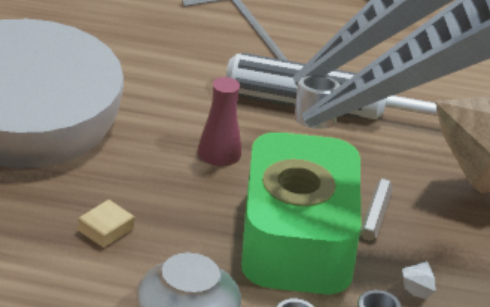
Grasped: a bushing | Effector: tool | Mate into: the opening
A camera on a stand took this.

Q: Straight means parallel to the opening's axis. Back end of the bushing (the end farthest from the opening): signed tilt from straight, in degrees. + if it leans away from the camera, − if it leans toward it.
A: 10°
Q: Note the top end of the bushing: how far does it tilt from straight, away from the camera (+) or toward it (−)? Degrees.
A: 10°
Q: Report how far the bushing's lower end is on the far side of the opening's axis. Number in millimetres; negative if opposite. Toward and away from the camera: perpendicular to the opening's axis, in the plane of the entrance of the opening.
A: 3
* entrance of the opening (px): [299, 180]
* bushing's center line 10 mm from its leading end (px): [317, 97]
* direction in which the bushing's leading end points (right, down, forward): [-0.06, 0.93, 0.37]
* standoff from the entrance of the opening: 29 mm
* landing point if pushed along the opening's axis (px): [307, 176]
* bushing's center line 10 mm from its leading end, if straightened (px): [318, 99]
